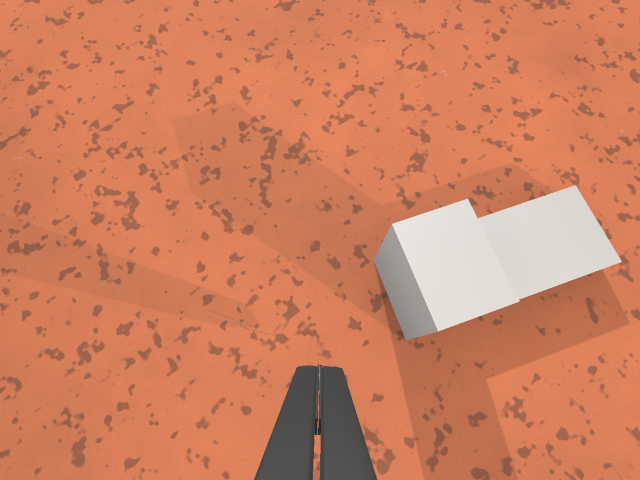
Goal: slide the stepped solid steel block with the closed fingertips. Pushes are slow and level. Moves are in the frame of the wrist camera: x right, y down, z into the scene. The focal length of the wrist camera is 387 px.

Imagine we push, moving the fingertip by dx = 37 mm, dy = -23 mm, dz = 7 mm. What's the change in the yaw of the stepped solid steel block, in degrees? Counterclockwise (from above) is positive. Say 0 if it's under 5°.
0

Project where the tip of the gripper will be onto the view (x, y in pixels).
(420, 301)

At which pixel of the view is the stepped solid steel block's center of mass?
(470, 266)

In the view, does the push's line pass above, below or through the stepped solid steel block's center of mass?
Through it

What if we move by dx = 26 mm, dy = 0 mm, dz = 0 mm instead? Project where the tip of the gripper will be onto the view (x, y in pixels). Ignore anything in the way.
(395, 371)

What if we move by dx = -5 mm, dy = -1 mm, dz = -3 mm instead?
(305, 370)
